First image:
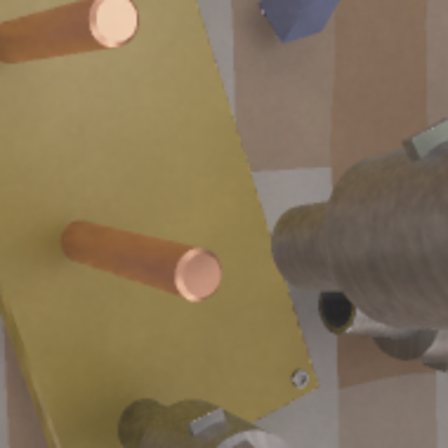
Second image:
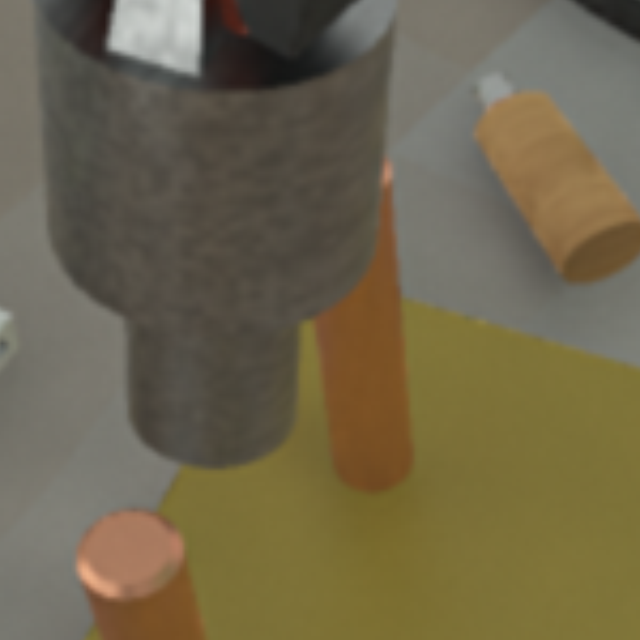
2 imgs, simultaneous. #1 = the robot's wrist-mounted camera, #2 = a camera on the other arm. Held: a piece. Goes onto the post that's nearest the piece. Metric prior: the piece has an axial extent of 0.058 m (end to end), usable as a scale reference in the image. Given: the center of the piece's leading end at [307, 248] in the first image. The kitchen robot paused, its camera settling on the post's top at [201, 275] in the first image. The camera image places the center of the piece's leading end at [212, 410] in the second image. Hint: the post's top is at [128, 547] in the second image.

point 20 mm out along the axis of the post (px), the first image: [271, 295]
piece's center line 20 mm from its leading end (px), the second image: [214, 223]
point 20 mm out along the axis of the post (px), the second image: [90, 415]
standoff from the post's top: 19.6 mm
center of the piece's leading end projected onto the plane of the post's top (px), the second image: [239, 539]
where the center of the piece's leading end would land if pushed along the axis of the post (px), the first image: [235, 234]
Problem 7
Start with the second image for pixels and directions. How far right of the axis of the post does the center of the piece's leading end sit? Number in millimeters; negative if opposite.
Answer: 9.9
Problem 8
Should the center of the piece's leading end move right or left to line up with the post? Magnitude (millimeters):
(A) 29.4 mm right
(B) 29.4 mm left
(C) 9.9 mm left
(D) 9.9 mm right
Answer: C
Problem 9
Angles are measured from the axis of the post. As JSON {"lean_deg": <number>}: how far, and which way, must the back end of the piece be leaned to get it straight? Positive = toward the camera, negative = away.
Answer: {"lean_deg": 6.4}
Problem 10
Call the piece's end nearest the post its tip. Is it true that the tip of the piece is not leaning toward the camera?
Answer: No
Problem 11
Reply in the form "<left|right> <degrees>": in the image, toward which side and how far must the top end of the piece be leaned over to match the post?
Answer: left 8.9
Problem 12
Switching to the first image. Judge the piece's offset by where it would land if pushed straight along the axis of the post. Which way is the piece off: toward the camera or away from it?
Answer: Away from the camera, 5.0 mm.
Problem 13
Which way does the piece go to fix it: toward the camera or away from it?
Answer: Toward the camera, 5.0 mm.
